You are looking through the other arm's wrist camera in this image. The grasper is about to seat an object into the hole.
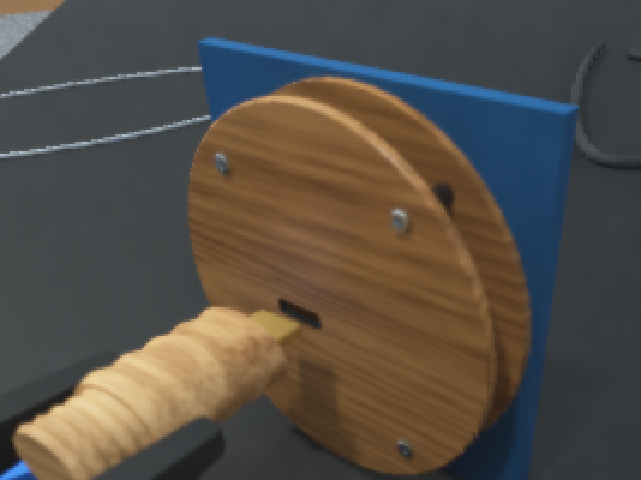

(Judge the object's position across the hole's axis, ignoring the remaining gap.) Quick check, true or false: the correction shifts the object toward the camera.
False
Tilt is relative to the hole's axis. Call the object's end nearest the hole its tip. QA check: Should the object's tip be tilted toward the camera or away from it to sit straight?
The tip should be tilted 6° toward the camera.
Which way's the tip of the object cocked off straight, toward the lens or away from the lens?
Away
